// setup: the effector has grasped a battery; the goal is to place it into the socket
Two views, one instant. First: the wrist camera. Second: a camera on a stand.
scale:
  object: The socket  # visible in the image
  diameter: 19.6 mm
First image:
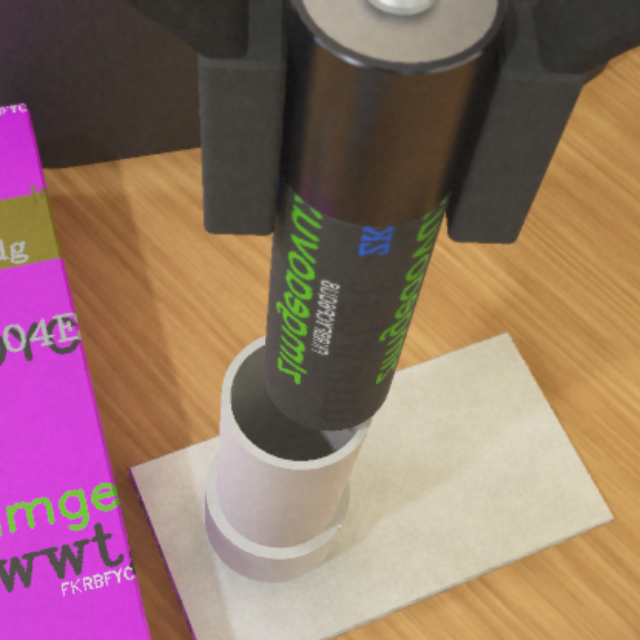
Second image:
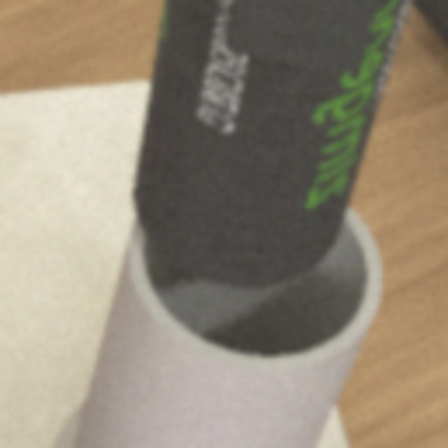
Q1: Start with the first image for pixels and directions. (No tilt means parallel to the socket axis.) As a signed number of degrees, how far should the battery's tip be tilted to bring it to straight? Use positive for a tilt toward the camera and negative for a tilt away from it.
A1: -3°
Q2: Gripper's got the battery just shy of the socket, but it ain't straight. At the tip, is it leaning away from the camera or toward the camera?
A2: Toward
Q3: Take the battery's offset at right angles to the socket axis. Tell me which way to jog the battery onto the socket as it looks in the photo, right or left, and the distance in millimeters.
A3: Left, 3.2 millimeters
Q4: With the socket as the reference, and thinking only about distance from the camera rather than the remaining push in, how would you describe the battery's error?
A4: Further from the camera than the target
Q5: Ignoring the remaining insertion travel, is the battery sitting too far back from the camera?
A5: Yes.
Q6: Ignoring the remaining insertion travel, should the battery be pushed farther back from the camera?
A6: No.
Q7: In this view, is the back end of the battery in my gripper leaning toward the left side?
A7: Yes
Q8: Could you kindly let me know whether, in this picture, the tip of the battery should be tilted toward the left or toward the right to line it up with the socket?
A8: The tip should be tilted toward the left.
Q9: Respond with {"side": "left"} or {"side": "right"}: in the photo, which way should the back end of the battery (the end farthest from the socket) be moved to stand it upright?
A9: {"side": "right"}
